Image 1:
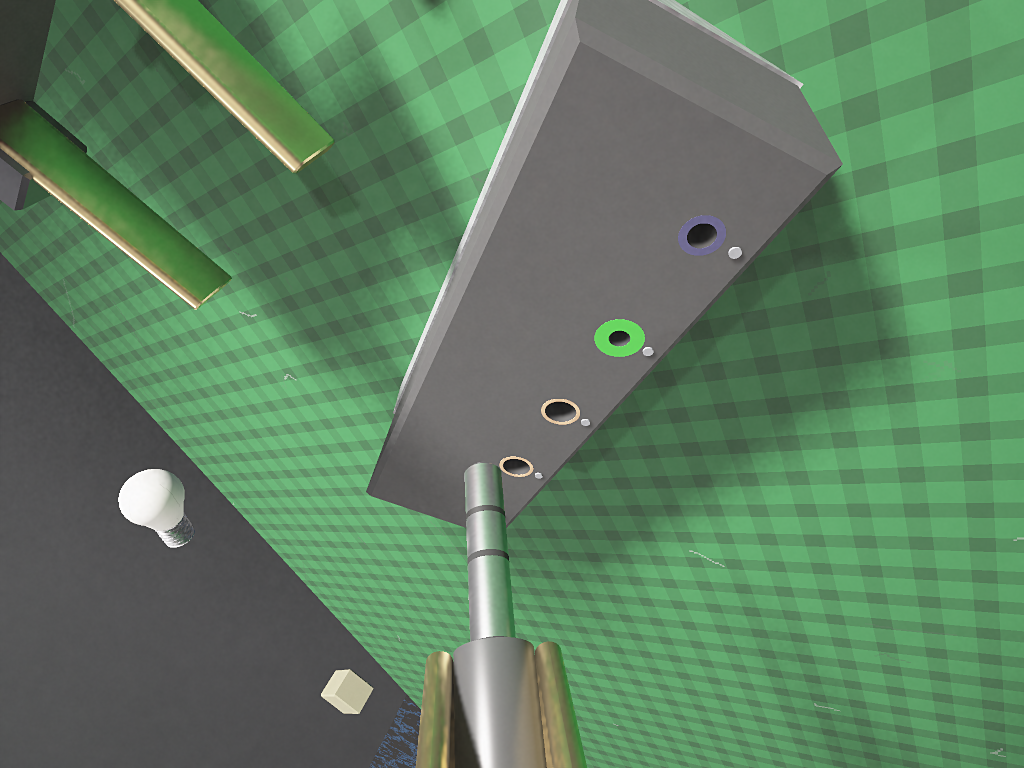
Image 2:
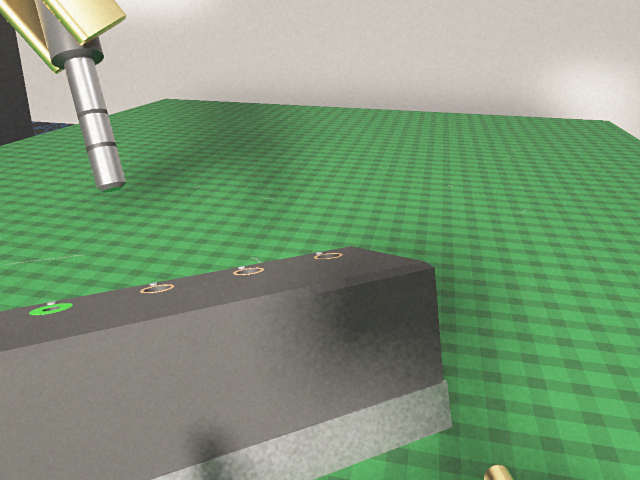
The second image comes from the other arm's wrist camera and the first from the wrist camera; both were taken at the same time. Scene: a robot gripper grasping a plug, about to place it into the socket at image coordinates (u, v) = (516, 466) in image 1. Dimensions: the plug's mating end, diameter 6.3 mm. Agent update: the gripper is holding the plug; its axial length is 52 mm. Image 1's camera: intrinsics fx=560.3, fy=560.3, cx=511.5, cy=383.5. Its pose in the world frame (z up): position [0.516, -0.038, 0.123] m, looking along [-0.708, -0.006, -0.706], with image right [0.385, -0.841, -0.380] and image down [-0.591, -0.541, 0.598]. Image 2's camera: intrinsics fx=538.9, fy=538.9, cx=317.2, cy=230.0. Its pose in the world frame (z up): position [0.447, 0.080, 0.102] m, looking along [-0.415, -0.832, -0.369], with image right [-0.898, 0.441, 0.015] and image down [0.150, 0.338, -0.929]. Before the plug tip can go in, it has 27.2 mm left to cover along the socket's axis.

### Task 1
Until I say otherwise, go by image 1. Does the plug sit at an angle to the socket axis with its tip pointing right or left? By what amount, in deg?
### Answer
left, 13°
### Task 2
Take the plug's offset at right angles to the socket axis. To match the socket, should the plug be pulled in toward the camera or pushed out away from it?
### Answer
Pushed out
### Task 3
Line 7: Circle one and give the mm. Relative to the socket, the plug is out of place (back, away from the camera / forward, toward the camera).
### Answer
Forward, toward the camera, 37.0 mm
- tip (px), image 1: [482, 469]
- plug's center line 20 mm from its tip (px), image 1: [489, 580]
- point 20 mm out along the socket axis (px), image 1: [504, 538]
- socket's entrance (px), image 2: [248, 271]
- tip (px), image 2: [112, 189]
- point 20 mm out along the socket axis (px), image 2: [239, 200]
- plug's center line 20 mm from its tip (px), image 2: [89, 102]
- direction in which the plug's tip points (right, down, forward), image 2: [0.26, 0.96, -0.03]
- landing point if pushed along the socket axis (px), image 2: [131, 308]
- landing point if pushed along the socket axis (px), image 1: [505, 360]
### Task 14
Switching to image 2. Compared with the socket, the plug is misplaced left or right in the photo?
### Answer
Left
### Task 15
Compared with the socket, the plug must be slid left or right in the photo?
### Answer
Right
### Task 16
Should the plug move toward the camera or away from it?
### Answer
away
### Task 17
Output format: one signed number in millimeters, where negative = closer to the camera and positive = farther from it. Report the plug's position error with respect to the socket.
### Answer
-23.1
